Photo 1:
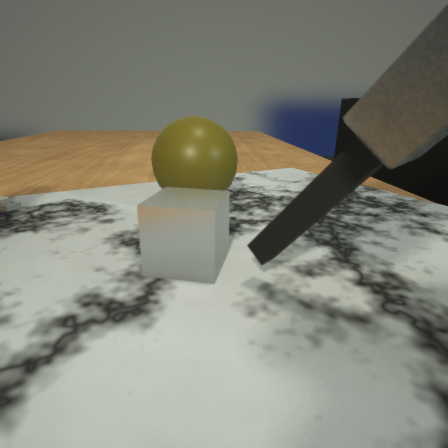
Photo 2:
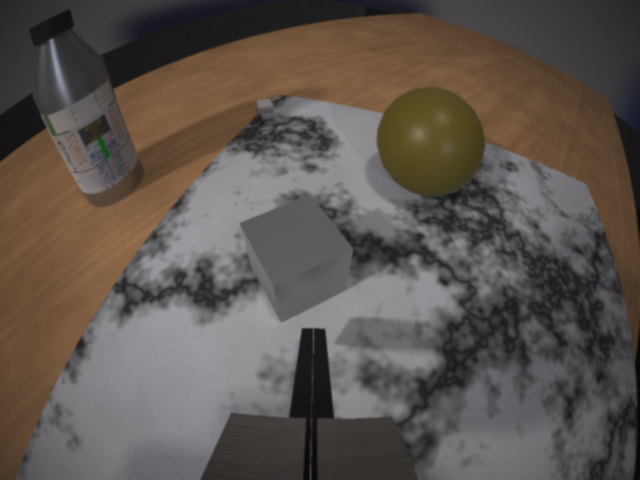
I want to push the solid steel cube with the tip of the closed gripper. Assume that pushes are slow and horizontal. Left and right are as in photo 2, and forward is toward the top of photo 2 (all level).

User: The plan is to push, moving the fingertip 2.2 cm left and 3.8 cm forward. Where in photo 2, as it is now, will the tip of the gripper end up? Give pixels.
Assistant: [270, 265]

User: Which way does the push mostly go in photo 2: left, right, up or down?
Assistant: up

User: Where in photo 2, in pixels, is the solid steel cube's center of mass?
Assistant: [295, 259]

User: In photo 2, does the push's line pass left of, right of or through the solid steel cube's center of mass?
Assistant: Left of it

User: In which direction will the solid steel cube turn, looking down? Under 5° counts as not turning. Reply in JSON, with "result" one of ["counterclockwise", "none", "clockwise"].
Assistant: {"result": "clockwise"}

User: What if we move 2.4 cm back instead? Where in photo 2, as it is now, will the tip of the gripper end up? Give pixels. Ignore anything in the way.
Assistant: [312, 393]

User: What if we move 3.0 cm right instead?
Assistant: [382, 339]
